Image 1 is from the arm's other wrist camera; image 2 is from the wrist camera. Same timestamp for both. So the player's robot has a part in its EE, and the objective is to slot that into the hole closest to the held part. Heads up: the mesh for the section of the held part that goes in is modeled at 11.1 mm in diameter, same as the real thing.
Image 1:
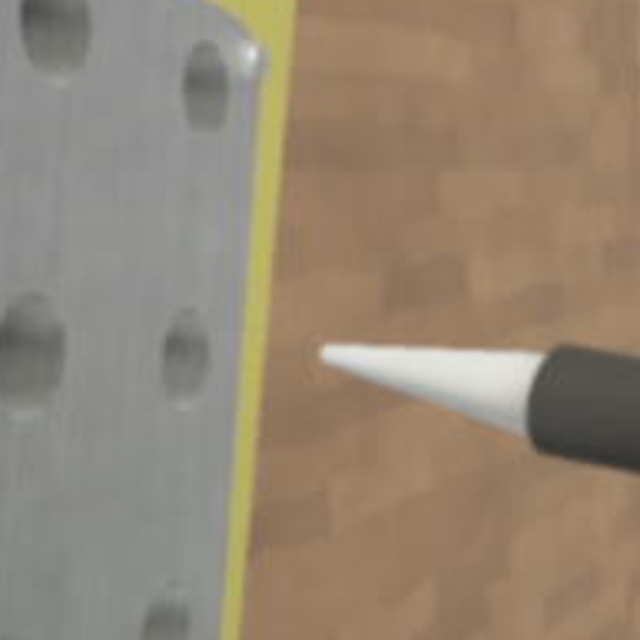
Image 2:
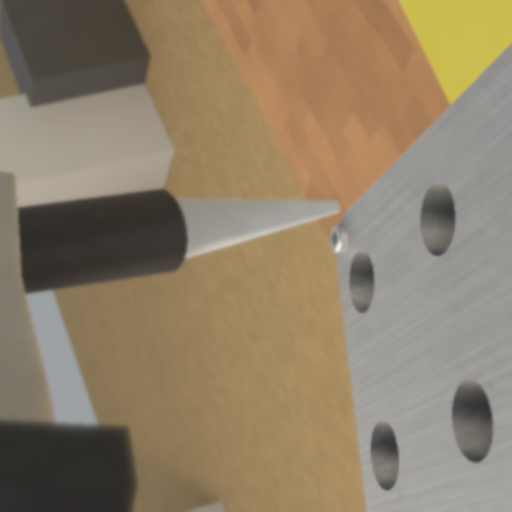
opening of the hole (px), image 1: (186, 359)
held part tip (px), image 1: (326, 354)
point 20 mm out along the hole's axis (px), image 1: (338, 367)
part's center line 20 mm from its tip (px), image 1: (459, 380)
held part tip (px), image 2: (336, 206)
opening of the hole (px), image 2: (437, 219)
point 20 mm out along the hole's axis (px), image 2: (327, 213)
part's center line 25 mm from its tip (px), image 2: (212, 223)
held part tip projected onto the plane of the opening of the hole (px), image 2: (431, 211)
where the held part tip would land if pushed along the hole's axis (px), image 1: (195, 347)
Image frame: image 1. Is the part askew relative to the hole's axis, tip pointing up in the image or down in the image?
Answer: up
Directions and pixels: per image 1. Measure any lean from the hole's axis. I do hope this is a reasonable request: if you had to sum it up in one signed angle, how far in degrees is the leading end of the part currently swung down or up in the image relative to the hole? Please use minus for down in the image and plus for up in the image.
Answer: +7°
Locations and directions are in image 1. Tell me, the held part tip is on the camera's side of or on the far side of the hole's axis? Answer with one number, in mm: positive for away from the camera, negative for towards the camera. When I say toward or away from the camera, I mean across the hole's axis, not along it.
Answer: +2.2
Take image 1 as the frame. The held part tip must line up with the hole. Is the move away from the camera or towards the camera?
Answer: towards
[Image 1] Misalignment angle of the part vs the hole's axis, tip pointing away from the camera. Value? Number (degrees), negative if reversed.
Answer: +14
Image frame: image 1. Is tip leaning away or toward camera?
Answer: away
